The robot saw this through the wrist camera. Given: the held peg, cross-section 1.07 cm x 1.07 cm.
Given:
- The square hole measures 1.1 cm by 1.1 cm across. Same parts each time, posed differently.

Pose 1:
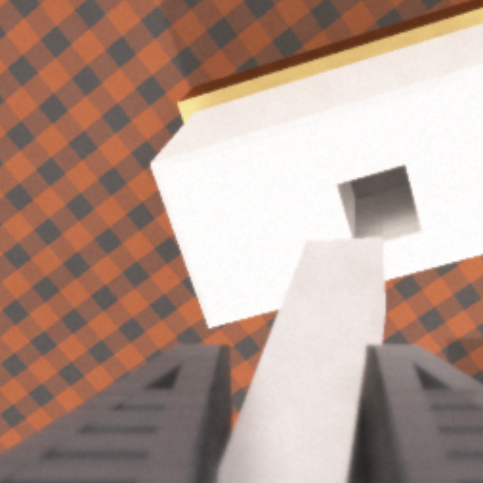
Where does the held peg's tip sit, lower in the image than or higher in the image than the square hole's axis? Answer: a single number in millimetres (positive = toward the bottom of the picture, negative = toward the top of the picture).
4.8
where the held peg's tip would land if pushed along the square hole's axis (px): (347, 237)
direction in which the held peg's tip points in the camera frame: [0.12, -0.44, 0.89]

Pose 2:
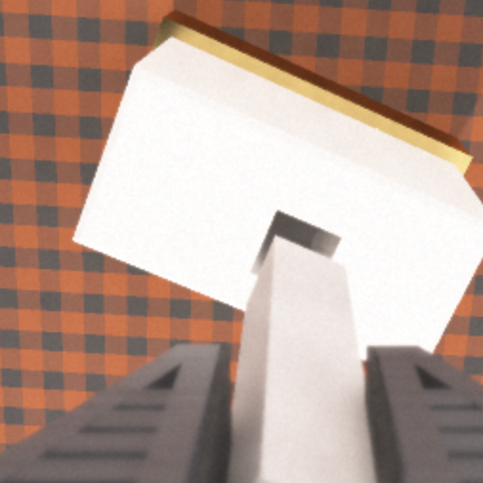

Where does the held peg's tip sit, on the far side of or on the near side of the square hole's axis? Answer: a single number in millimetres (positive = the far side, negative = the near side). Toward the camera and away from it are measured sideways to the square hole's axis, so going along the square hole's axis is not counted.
-0.1
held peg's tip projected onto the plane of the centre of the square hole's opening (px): (295, 254)
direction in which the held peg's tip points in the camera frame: [0.00, -0.41, 0.91]

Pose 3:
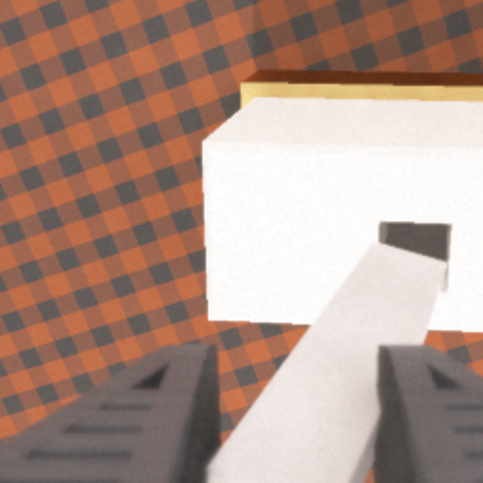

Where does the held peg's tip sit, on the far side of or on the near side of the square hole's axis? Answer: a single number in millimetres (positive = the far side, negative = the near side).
0.4
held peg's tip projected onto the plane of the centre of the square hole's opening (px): (403, 259)
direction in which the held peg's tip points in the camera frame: [0.25, -0.40, 0.88]

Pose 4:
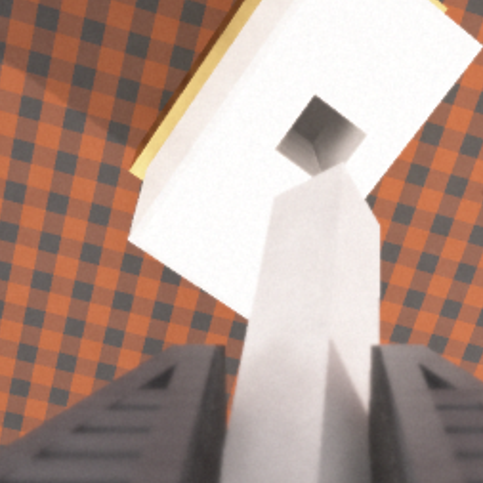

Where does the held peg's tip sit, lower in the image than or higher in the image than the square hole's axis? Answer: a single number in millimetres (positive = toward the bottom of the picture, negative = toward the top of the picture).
2.2
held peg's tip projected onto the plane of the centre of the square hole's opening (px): (310, 155)
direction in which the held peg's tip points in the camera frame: [0.07, -0.61, 0.79]

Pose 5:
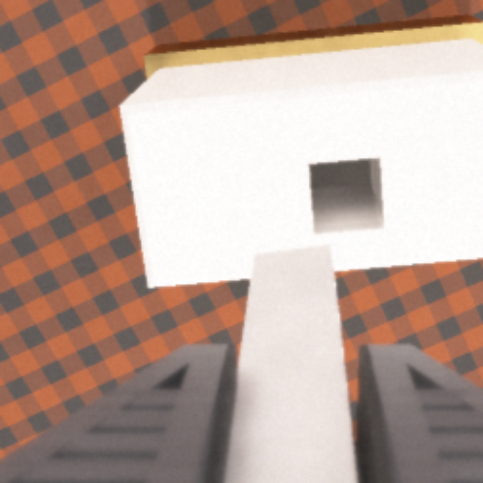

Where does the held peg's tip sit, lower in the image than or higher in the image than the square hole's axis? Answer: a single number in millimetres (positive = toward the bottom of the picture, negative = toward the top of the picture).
8.8
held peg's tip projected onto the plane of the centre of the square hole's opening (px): (297, 253)
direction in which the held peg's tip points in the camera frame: [0.00, -0.41, 0.91]

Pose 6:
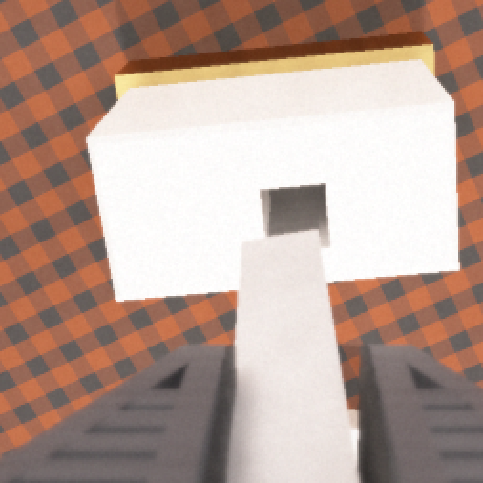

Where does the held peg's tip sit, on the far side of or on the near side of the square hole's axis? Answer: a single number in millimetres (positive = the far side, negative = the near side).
-0.8
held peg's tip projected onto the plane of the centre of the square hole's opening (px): (286, 214)
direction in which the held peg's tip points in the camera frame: [-0.03, -0.45, 0.89]
